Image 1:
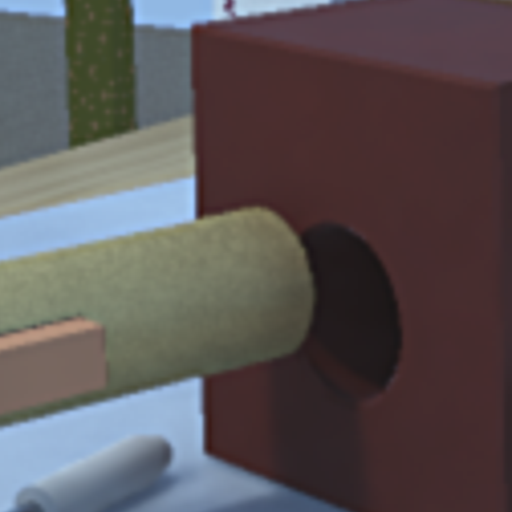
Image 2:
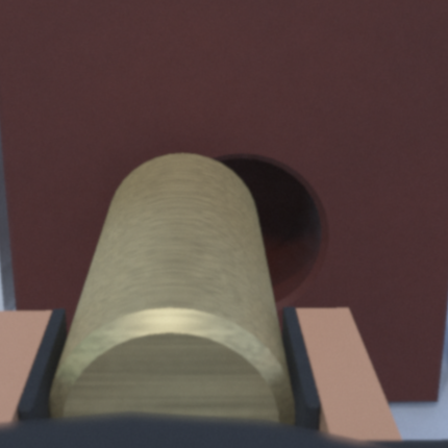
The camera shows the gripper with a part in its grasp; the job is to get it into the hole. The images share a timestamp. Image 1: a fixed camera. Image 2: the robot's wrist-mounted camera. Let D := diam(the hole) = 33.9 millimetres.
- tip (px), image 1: [274, 280]
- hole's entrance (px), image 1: [340, 315]
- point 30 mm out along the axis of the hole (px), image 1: [212, 347]
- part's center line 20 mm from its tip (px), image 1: [189, 300]
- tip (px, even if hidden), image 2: [183, 222]
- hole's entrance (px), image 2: [240, 239]
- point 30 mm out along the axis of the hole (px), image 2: [249, 300]
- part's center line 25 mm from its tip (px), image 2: [180, 271]
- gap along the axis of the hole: 6.7 mm
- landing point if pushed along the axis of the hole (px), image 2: [183, 211]
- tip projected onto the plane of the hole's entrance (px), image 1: [301, 273]
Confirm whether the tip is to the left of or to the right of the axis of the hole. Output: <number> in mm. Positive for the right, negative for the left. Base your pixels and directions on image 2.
-11.3
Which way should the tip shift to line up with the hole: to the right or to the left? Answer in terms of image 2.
right
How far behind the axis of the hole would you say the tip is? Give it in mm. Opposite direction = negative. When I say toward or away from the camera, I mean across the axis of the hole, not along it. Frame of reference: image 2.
-6.8
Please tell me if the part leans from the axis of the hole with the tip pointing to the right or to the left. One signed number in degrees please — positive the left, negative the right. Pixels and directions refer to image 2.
0
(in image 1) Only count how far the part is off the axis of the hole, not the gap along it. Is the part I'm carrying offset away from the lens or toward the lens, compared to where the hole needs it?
It's offset away from the lens.
